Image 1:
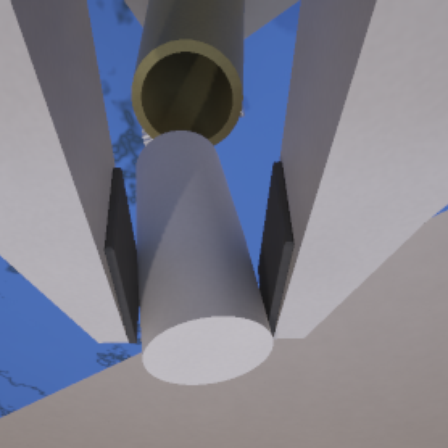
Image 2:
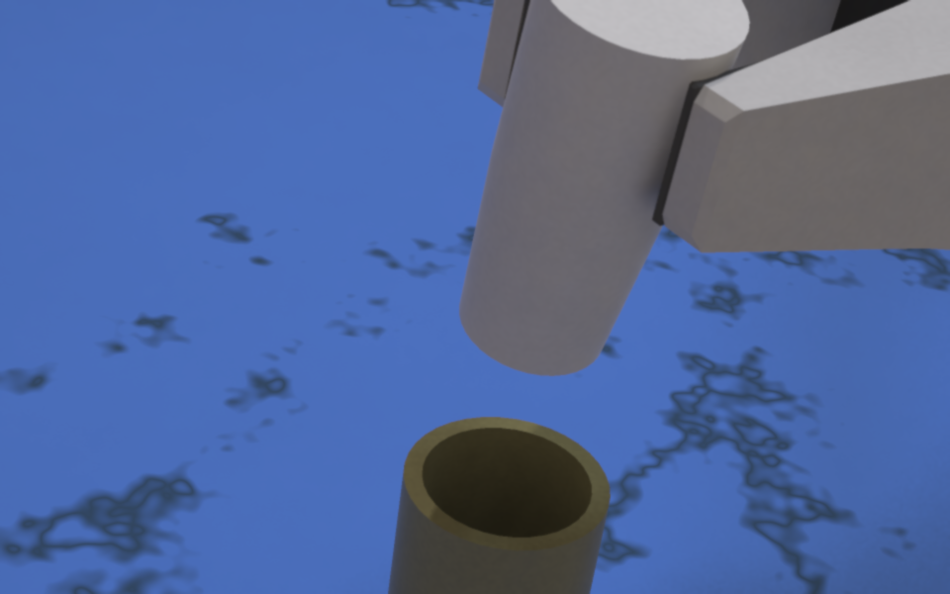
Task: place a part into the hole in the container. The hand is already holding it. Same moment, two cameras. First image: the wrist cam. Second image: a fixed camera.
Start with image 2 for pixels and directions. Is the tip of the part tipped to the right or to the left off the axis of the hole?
left
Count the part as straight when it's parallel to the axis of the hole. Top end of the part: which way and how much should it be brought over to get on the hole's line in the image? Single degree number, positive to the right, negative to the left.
-7°
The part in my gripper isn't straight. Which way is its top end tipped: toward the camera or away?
Toward the camera.
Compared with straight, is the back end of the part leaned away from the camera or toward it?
Toward the camera
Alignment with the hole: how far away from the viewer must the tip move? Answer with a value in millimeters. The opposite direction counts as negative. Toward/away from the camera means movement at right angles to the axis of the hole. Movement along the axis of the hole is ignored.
-0.3
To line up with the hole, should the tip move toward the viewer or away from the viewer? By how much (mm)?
toward, 0.3 mm
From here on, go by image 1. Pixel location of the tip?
(177, 169)
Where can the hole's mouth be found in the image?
(186, 101)
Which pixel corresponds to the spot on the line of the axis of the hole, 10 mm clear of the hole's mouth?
(183, 129)
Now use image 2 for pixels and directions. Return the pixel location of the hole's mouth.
(507, 480)
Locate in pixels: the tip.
(532, 322)
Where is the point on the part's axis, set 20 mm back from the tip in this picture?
(577, 190)
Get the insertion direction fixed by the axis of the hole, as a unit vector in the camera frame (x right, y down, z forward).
[-0.12, 0.84, 0.54]
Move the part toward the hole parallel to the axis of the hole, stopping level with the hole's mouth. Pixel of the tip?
(505, 478)
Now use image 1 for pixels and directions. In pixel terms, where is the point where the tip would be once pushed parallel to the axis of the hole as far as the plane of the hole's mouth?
(185, 101)
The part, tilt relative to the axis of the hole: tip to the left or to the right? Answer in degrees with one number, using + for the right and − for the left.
-11
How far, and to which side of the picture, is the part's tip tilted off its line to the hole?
11° to the left
